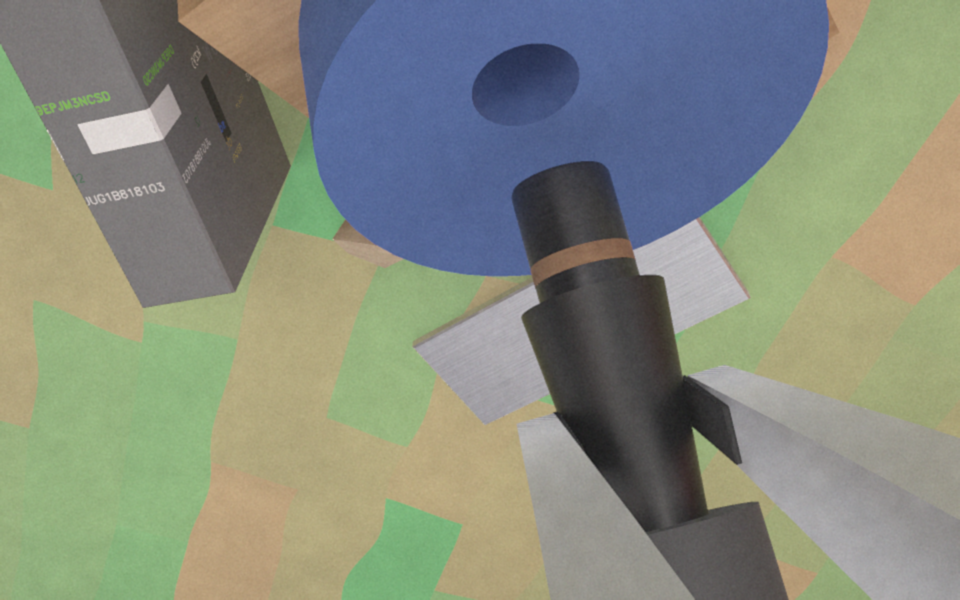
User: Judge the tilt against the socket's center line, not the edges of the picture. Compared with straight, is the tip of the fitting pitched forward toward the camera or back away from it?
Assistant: The tip is pitched forward toward the camera.
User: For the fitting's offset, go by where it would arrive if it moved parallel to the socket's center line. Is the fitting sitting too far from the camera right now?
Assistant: Yes
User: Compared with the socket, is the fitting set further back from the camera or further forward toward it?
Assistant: Further back
